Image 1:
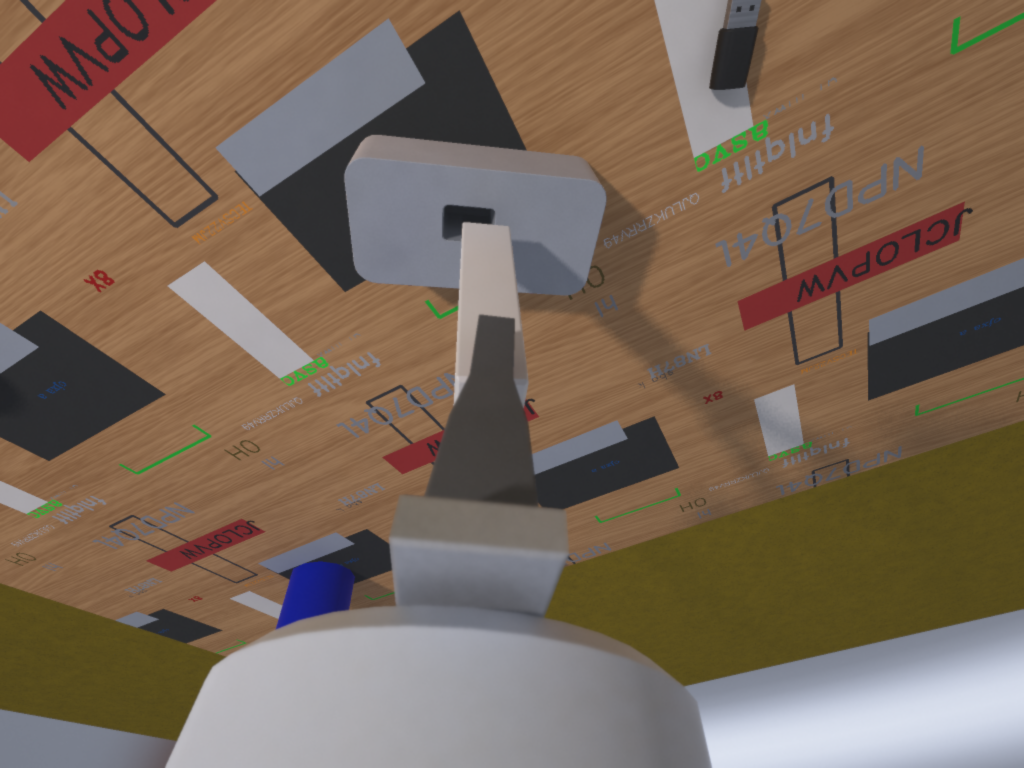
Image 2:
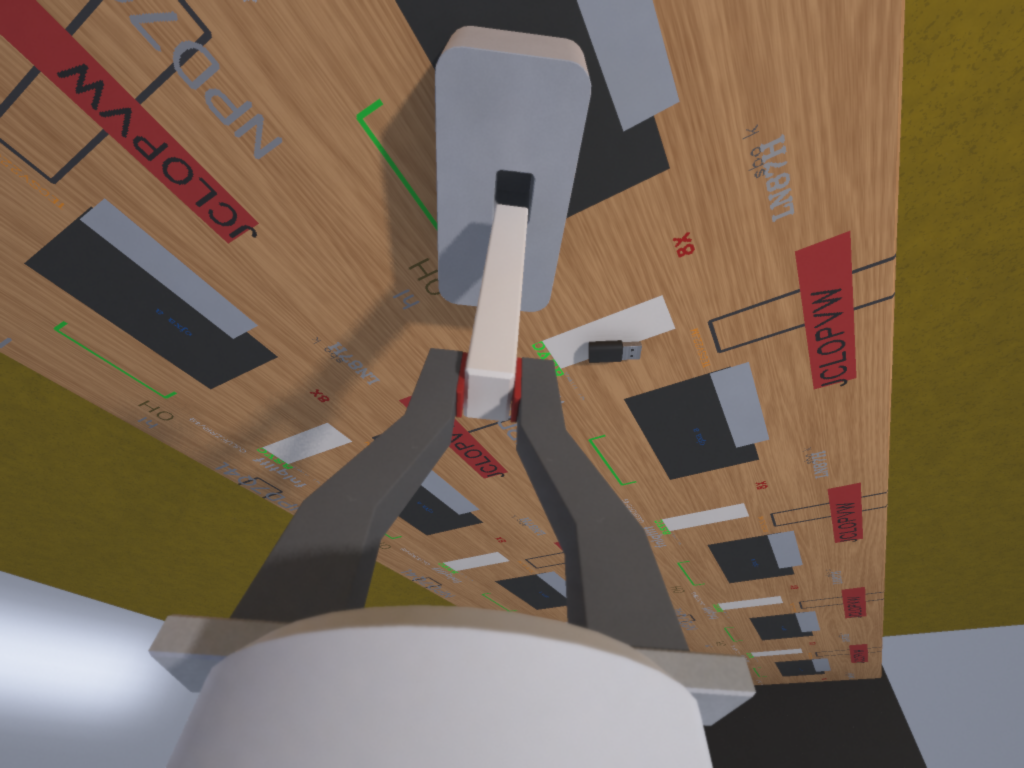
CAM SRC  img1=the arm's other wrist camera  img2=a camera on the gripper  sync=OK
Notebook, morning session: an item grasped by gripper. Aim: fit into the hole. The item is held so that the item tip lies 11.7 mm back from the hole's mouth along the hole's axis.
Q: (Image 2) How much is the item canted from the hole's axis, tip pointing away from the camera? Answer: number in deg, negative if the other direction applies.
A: 1
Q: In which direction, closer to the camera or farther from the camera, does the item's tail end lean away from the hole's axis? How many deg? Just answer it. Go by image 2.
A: Closer, 1°
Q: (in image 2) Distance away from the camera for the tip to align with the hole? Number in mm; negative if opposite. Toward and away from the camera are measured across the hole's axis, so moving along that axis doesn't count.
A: -7.0
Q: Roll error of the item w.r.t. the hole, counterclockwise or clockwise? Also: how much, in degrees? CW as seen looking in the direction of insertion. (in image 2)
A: 0°
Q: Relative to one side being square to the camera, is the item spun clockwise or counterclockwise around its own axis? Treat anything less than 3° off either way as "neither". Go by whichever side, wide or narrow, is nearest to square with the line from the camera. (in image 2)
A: neither
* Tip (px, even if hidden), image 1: (485, 237)
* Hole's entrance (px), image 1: (468, 225)
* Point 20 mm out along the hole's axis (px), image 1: (469, 245)
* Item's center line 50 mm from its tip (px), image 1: (487, 301)
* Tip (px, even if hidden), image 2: (509, 227)
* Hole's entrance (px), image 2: (512, 199)
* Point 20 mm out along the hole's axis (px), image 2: (510, 221)
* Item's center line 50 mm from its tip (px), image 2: (500, 296)
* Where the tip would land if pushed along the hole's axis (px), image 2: (510, 214)
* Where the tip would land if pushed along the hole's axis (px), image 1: (484, 226)
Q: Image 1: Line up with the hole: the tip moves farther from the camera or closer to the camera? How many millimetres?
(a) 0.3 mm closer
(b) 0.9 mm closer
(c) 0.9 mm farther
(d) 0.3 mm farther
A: b
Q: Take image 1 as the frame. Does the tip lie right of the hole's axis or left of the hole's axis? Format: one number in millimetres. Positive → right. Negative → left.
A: 7.0
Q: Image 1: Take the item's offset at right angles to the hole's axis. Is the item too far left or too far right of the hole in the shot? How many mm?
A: Right, 7.0 mm
